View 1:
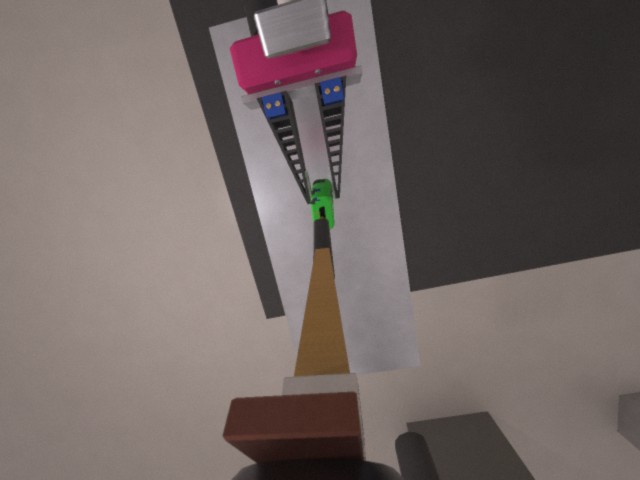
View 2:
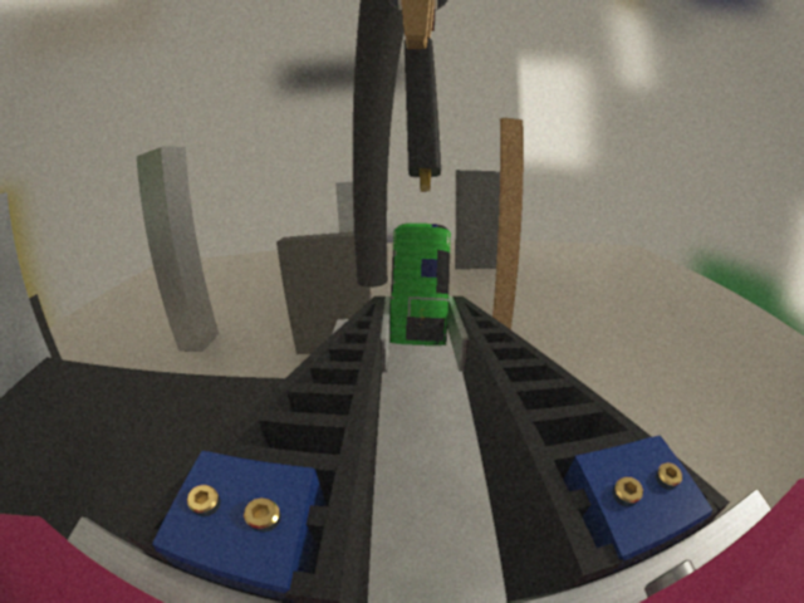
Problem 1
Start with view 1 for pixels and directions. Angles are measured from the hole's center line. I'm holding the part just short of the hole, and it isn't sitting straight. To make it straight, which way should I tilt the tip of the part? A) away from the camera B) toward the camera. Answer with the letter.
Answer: B
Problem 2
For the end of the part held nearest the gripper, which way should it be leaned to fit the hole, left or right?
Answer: left
